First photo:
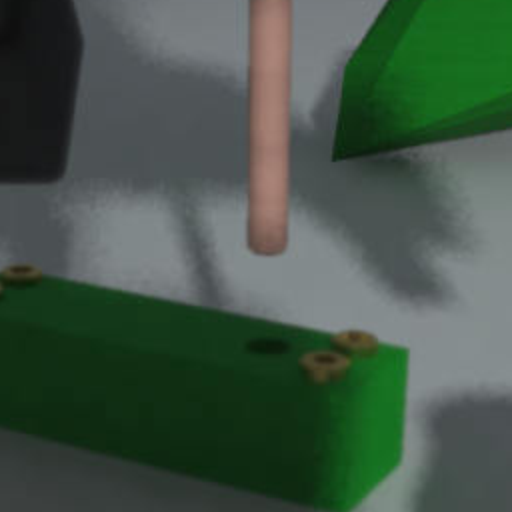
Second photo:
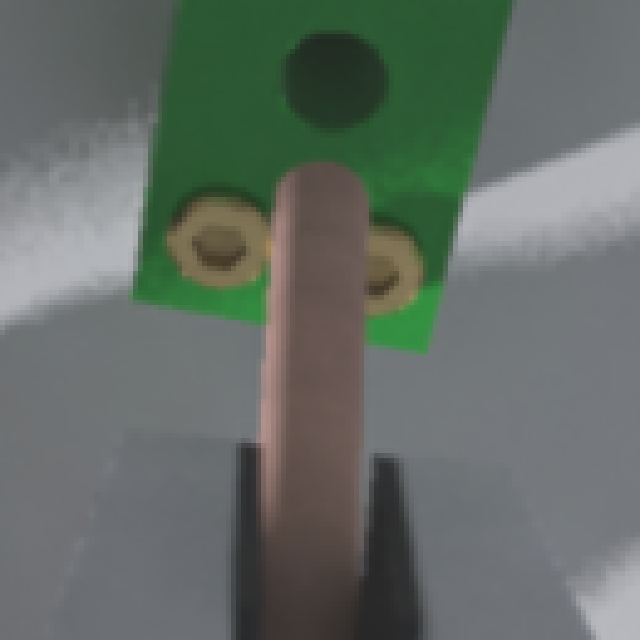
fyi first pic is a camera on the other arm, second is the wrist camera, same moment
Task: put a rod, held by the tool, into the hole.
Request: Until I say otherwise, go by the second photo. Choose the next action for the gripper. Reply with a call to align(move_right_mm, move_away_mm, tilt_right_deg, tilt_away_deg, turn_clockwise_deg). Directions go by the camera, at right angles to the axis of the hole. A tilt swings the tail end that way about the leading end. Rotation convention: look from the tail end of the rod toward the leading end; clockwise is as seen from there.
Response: align(0.4, 0.0, 0, 0, 0)
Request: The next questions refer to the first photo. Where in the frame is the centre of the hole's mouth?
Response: (267,345)
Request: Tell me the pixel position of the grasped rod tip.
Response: (267,251)
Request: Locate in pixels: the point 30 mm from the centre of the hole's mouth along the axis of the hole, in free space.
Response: (270,98)
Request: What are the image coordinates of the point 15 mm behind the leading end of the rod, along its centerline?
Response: (269,124)
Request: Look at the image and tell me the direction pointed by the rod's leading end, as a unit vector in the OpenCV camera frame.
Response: [-0.04, 0.90, 0.43]
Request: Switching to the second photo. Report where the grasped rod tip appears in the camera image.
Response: (322,198)
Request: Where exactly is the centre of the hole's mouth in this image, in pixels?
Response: (333,83)
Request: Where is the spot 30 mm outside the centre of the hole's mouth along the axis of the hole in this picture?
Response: (321,393)
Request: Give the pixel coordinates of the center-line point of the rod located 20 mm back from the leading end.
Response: (312,418)
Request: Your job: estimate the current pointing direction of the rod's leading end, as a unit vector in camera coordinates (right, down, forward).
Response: [0.01, -0.68, 0.73]
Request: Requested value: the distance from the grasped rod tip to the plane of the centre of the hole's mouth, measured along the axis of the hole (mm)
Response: 12.2
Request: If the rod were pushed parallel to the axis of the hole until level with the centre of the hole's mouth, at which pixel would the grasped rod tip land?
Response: (327,82)
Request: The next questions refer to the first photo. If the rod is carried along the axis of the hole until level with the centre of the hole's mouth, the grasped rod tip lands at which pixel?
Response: (265,346)
